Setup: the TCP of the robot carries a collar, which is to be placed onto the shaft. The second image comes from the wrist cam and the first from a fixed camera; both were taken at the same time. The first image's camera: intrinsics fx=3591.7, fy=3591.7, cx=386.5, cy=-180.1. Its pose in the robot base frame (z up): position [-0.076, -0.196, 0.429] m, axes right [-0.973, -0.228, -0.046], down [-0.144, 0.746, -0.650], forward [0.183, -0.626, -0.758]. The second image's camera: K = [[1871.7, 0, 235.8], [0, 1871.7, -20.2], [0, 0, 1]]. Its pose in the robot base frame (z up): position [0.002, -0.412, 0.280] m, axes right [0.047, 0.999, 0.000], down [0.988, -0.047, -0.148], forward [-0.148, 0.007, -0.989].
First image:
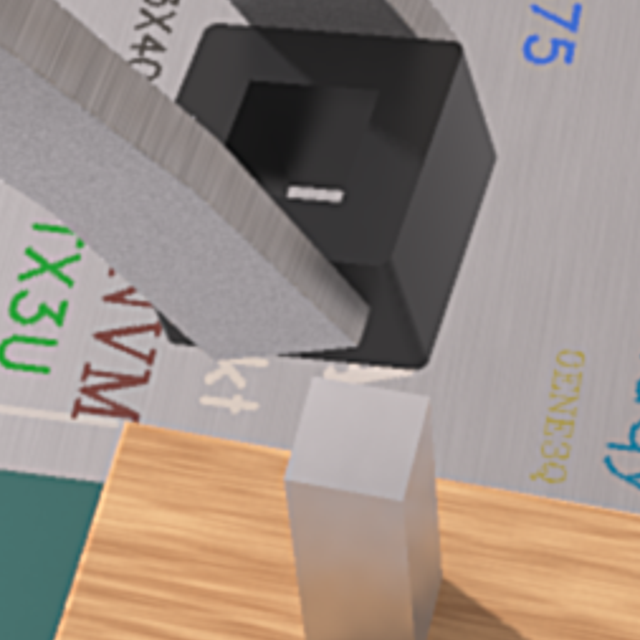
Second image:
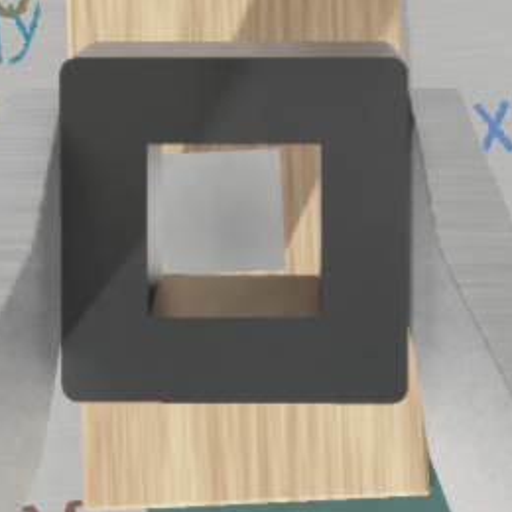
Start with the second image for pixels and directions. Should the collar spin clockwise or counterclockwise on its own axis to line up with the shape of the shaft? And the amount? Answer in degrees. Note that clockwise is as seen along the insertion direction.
Counterclockwise, 2.7°
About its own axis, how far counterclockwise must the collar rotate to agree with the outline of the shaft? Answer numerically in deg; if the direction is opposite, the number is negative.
2.7
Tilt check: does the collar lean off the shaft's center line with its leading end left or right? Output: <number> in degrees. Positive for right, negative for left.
1.9
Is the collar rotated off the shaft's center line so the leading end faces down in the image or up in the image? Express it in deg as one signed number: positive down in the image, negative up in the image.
-11.0
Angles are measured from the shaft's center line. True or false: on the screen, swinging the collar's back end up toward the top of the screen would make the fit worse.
False
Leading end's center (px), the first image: [333, 246]
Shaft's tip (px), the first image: [357, 437]
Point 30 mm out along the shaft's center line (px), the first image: [343, 303]
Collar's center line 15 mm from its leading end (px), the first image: [302, 162]
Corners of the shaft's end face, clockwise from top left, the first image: [313, 376], [430, 396], [402, 501], [283, 479]
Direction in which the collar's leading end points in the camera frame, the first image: [0.22, 0.70, 0.68]
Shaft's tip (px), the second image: [222, 211]
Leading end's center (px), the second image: [240, 197]
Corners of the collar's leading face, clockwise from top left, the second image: [83, 41], [397, 40], [397, 353], [85, 351]
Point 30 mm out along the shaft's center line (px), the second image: [220, 204]
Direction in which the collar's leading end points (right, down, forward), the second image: [0.03, -0.04, 1.00]
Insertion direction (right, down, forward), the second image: [0.00, 0.15, 0.99]
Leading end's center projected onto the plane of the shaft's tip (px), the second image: [239, 209]
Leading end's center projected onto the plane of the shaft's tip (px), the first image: [354, 453]
